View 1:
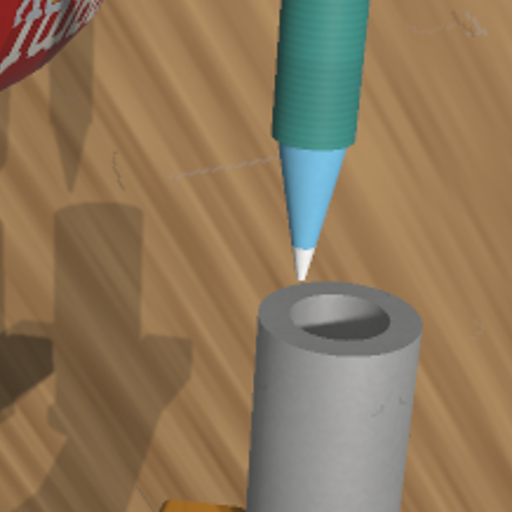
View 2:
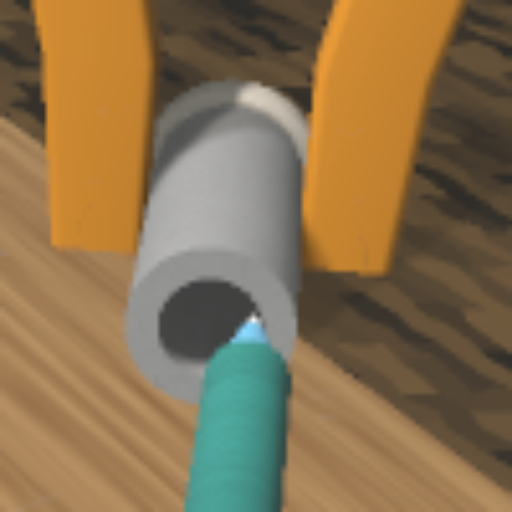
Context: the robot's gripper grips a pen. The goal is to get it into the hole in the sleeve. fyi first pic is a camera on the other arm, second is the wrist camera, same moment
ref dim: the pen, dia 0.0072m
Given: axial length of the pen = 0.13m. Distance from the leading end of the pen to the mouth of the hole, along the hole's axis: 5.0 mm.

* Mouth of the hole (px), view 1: [339, 316]
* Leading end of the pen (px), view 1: [300, 278]
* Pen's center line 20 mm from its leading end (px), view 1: [319, 61]
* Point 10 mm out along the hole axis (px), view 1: [349, 218]
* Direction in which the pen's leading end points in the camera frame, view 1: [-0.06, 0.92, 0.39]
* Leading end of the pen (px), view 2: [254, 319]
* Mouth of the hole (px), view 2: [210, 327]
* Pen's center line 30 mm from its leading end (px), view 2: [238, 466]
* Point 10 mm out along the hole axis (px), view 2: [204, 372]
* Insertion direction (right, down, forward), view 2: [0.14, -0.44, 0.89]
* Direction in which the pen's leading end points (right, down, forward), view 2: [0.15, -0.43, 0.89]
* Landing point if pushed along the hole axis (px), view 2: [255, 298]
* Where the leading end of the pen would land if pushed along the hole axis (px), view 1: [296, 328]
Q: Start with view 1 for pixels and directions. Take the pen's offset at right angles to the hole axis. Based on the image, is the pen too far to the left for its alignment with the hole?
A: Yes
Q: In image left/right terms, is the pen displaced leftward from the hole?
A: Yes
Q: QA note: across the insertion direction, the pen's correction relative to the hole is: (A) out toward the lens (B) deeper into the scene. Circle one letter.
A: B
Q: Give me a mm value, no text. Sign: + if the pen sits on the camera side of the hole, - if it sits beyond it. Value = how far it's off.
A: 3
